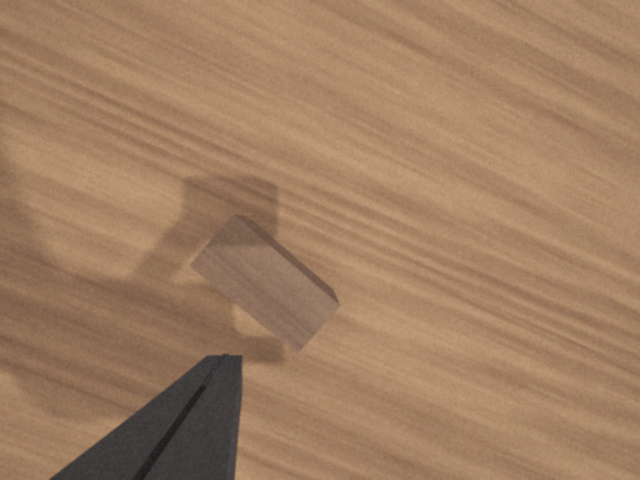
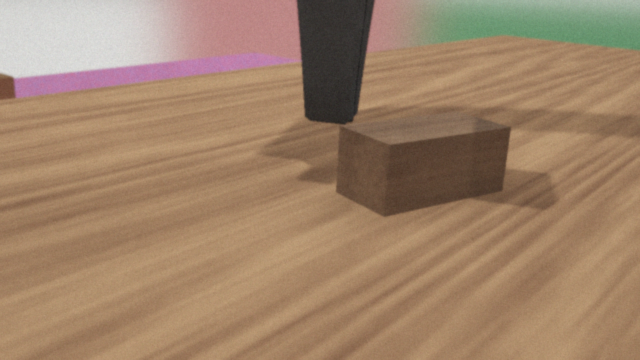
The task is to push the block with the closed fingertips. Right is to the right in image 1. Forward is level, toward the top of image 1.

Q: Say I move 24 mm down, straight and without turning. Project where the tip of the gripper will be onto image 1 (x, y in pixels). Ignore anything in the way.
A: (241, 345)

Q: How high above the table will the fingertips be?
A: -6 mm

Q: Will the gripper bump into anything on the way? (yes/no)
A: yes
